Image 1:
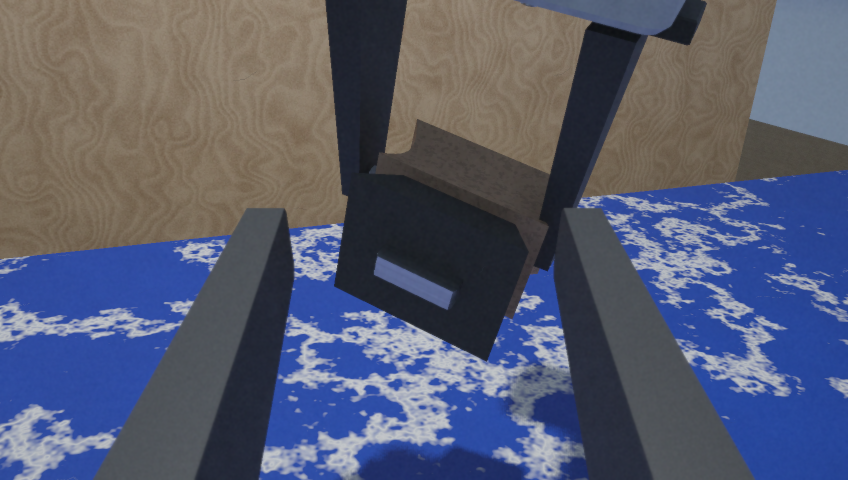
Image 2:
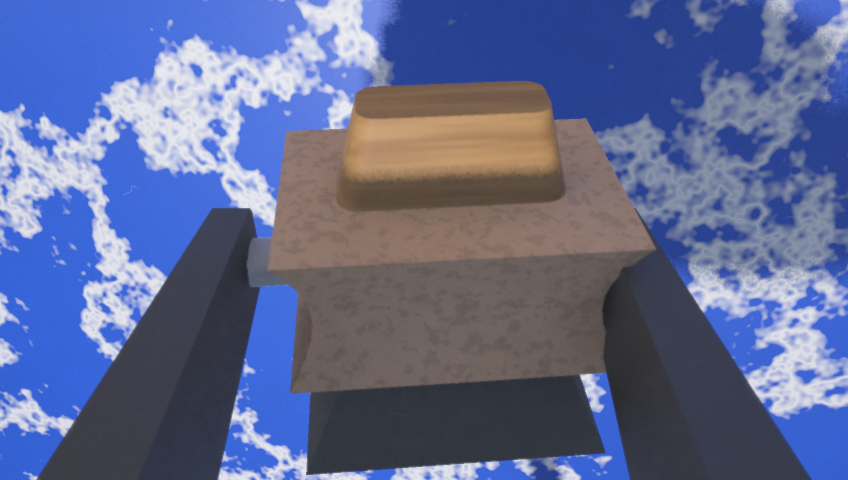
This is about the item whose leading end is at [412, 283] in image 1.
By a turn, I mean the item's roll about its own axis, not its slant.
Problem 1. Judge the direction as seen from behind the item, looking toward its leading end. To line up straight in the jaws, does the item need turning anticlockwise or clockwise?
Clockwise
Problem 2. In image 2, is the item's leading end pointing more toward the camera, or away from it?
Away
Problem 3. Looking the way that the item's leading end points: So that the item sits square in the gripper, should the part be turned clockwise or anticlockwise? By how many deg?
Clockwise, 5 degrees
